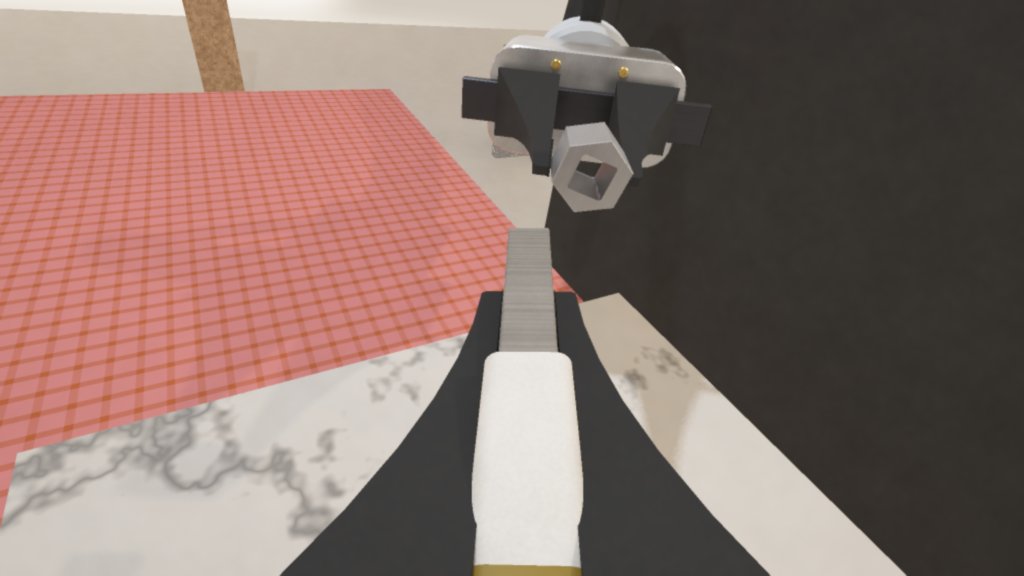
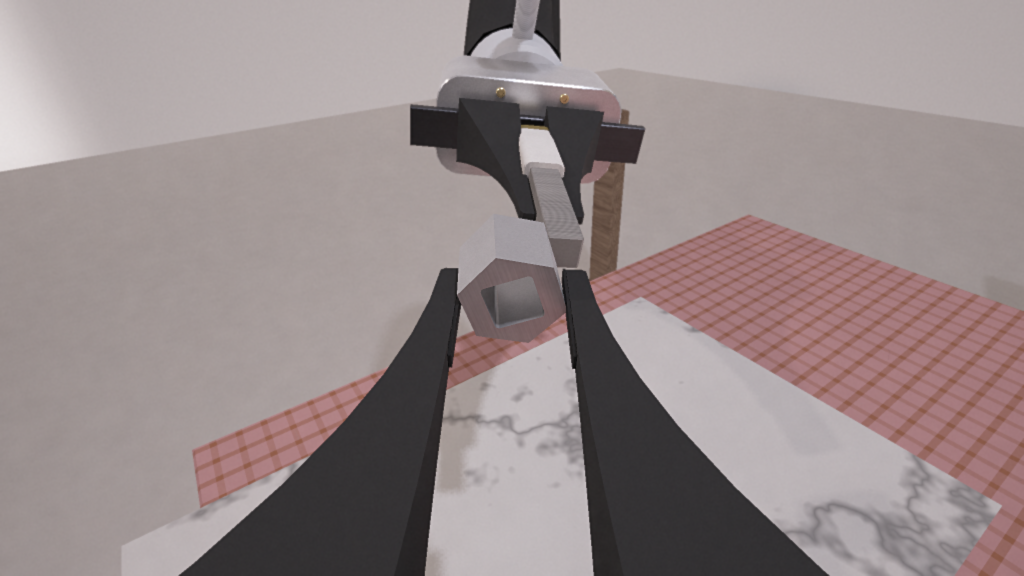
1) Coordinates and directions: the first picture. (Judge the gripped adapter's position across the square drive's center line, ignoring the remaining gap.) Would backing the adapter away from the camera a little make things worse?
No
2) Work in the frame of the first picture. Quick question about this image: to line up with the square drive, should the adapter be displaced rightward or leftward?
It should be displaced leftward.
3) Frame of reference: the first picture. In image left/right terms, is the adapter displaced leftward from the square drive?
No
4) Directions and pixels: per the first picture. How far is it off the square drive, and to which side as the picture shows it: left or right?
23.3 mm to the right
